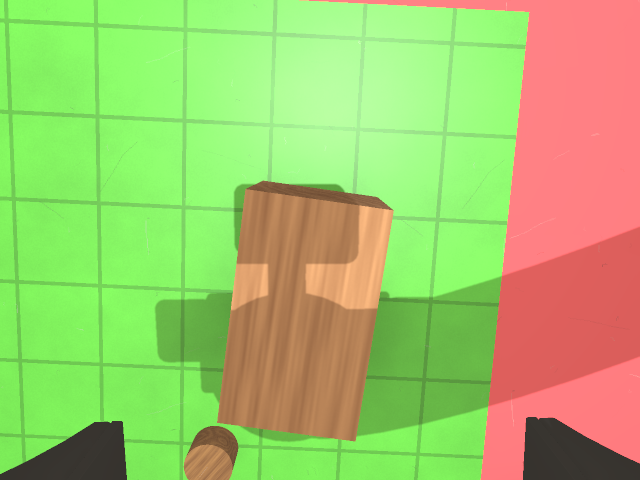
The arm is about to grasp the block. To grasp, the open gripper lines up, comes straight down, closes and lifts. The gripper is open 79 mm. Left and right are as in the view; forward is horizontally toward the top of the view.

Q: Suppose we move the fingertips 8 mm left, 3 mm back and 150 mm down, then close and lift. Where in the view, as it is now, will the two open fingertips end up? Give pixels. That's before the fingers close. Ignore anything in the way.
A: (222, 289) and (390, 287)

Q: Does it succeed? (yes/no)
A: yes
